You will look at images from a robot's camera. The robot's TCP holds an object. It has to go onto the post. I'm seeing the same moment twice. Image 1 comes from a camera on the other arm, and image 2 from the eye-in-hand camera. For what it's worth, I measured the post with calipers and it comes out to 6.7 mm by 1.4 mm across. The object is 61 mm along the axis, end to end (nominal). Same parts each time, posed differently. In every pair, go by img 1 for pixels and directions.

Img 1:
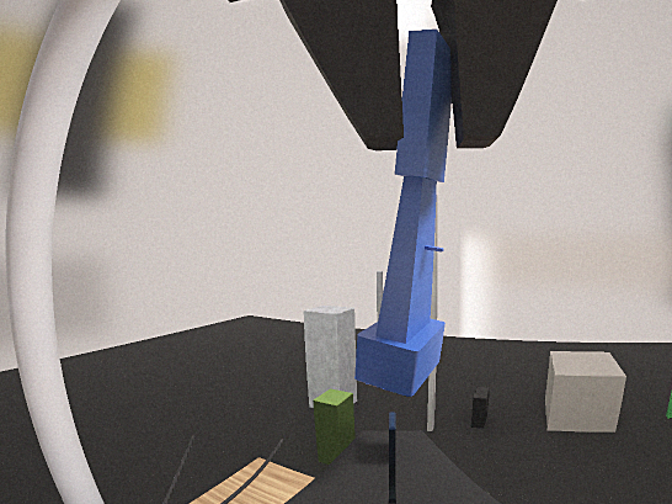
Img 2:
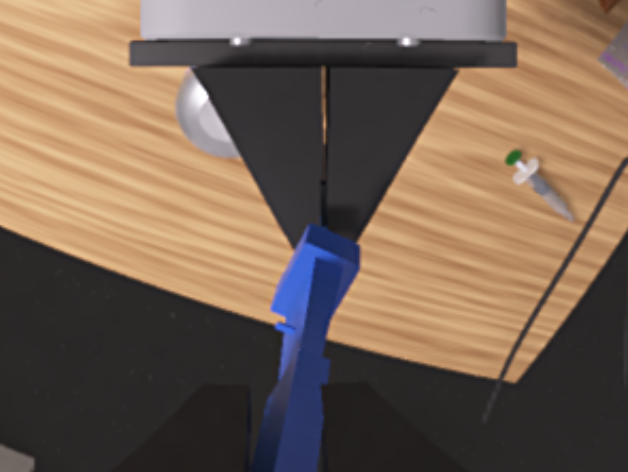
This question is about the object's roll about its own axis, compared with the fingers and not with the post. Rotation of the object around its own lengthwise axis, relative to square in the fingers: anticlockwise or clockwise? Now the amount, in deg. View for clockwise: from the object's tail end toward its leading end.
clockwise, 24°

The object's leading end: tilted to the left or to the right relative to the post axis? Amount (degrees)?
left, 6°

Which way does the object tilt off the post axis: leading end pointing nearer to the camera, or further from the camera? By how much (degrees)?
further, 5°

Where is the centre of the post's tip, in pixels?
(392, 419)

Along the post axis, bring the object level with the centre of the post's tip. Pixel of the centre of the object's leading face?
(399, 420)

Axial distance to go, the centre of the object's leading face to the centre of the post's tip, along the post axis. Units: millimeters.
11 mm

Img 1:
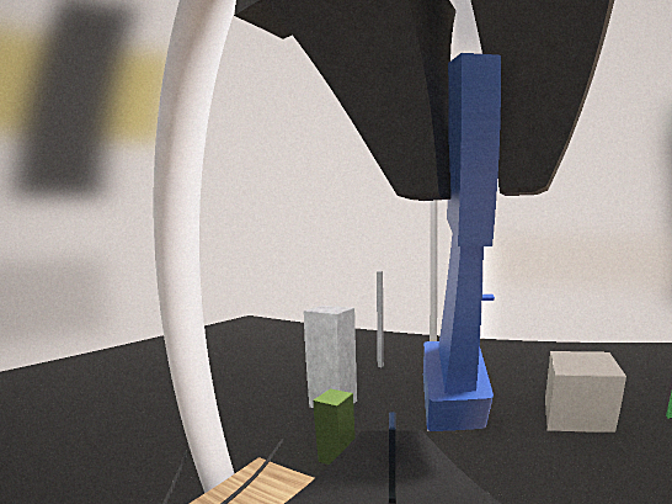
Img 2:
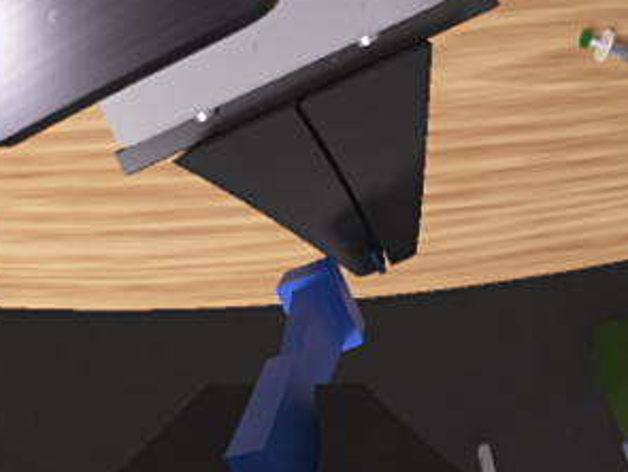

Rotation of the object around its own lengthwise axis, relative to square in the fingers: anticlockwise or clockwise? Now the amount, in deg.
anticlockwise, 23°

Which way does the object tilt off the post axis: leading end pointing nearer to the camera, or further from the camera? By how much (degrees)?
further, 20°

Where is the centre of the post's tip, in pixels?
(392, 419)

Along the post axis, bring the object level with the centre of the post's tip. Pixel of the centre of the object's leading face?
(451, 416)

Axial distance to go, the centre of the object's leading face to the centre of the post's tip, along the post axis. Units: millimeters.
4 mm
